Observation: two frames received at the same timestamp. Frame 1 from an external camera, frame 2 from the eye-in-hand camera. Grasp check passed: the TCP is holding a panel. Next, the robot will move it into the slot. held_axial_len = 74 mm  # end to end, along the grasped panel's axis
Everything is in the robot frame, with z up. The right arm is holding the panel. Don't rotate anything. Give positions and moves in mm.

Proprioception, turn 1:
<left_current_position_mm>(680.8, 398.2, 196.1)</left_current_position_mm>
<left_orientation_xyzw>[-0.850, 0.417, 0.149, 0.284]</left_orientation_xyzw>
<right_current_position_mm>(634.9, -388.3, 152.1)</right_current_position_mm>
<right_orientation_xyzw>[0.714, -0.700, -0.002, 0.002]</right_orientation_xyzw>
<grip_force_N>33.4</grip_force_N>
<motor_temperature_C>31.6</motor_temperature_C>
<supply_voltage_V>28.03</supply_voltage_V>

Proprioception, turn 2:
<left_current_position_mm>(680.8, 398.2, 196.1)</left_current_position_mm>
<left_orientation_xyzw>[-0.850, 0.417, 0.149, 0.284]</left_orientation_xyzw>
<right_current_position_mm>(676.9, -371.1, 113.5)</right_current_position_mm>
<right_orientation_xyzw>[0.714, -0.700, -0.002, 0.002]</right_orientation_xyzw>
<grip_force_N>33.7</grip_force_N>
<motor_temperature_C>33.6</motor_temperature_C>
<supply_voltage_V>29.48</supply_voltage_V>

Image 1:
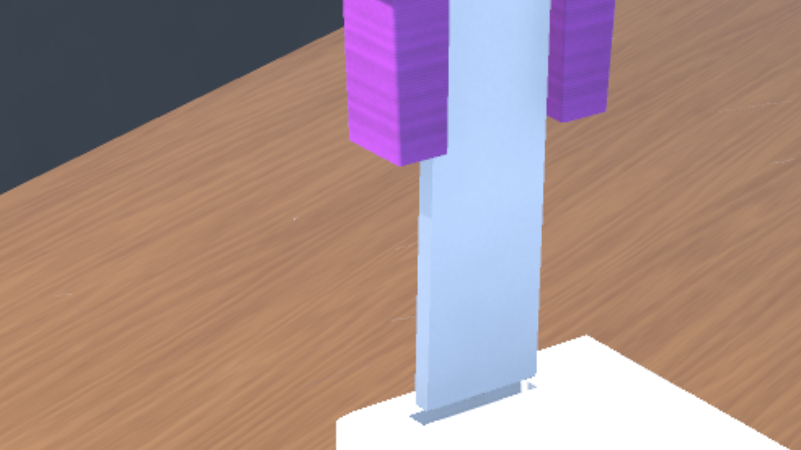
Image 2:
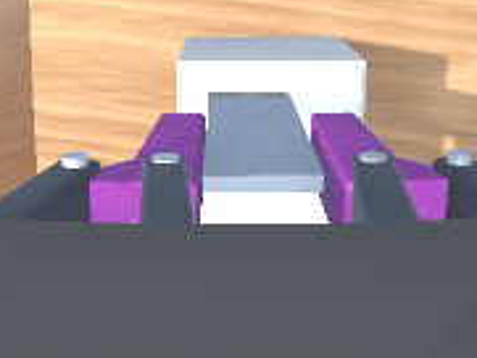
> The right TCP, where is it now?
(676.9, -371.1, 113.5)
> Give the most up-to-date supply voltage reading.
29.48 V
